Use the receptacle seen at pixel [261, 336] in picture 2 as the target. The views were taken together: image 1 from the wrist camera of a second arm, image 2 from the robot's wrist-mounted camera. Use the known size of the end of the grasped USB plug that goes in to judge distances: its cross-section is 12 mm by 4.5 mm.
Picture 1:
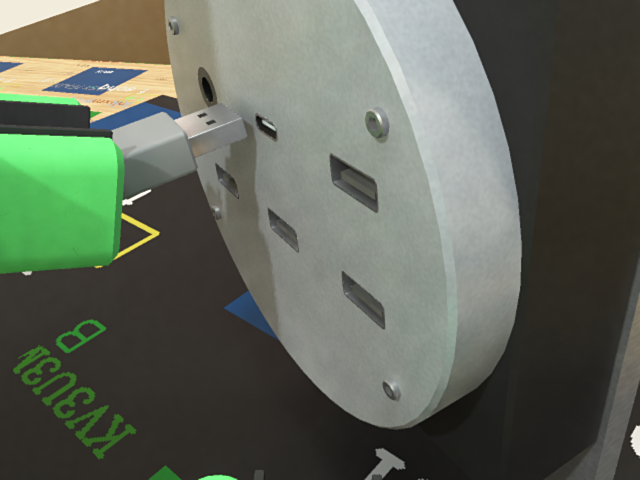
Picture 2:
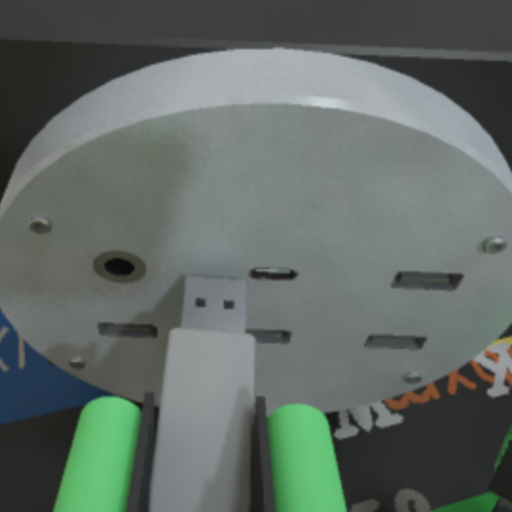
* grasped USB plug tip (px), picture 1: (234, 119)
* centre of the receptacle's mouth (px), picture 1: (282, 229)
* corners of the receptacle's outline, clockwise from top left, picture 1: (267, 207), (295, 231), (298, 252), (271, 227)
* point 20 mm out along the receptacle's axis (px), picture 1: (197, 263)
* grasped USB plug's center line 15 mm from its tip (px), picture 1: (167, 144)
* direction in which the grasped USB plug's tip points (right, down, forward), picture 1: [0.86, -0.41, 0.31]
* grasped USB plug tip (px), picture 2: (216, 283)
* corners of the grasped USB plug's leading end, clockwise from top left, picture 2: (186, 274), (247, 279), (246, 290), (186, 286)
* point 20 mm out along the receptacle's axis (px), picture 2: (265, 425)
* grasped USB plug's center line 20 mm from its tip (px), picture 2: (208, 384)
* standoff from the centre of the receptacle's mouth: 2 mm
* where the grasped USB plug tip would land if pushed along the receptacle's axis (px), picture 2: (216, 274)
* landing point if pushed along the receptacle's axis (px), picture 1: (243, 116)
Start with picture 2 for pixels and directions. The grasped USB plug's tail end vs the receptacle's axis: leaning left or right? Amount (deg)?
3 deg left
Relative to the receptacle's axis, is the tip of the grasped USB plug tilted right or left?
right
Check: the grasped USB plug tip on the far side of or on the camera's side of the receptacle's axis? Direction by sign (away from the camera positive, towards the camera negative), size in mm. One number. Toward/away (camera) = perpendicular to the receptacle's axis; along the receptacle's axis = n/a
-24
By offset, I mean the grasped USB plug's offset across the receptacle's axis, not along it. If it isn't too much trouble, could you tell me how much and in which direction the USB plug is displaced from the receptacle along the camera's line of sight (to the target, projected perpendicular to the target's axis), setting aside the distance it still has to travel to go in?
24 mm toward the camera
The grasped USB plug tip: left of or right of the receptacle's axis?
left
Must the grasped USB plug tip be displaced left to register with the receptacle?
no
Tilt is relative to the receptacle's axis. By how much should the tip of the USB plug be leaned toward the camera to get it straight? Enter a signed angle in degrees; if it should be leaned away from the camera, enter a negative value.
-5°
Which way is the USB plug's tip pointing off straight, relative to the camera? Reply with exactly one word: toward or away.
toward
